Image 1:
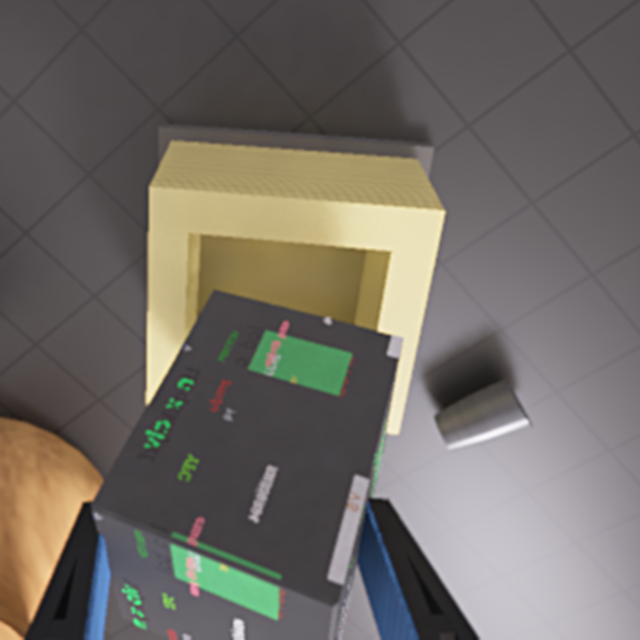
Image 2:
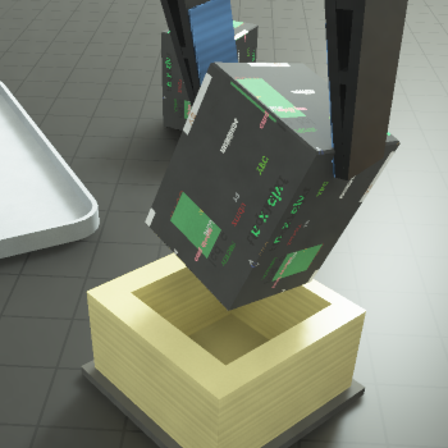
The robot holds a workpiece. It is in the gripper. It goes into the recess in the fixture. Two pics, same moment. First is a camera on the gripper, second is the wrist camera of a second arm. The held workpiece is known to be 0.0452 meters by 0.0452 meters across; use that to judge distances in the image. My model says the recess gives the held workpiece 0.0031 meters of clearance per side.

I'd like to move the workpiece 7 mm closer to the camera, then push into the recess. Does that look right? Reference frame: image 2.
Not yet. Tilt the workpiece's back end 21 degrees left and 2 degrees farther from the camera, pivoting on its leading end. Roll it 2 degrees clockwise, as seen from its back end. Then make that move, and guide it straight in.
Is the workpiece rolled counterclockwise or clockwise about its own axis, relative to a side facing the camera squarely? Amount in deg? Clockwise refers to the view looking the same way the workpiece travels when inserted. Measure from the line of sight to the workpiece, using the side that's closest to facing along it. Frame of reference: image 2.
clockwise, 30 degrees
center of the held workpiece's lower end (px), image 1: (301, 373)
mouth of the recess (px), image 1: (279, 326)
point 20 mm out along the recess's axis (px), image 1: (279, 373)
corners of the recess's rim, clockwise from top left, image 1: (188, 232), (392, 250), (363, 412), (182, 392)
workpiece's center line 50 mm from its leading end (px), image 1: (230, 559)
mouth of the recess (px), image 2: (230, 298)
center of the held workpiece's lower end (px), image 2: (229, 254)
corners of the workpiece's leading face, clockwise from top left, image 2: (147, 224), (231, 208), (307, 282), (227, 310)
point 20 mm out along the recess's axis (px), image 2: (233, 251)
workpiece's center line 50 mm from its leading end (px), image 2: (293, 133)
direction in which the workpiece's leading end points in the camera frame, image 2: [-0.37, 0.68, 0.63]
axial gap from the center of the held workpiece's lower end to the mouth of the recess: 14 mm
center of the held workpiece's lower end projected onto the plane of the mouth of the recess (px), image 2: (228, 286)
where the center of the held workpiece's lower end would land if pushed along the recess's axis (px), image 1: (300, 341)
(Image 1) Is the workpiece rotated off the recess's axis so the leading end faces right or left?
right
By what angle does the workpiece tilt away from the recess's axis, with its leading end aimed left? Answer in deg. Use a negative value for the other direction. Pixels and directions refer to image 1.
-18
